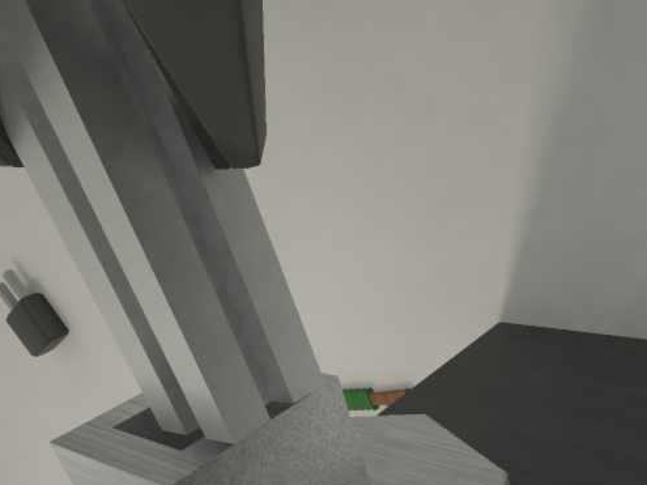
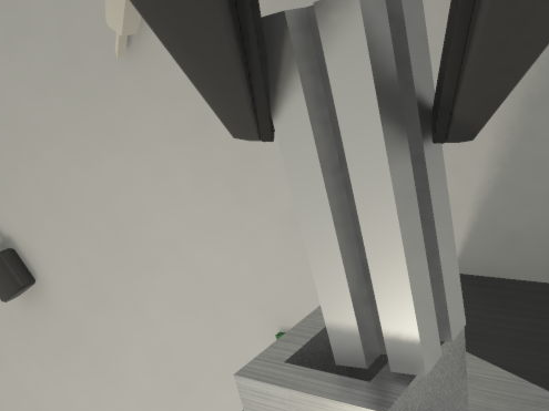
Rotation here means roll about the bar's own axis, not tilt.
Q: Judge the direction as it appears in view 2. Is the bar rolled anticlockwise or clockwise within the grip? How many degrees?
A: 31 deg clockwise
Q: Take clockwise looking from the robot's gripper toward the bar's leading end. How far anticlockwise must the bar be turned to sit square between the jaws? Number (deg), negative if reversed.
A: 31
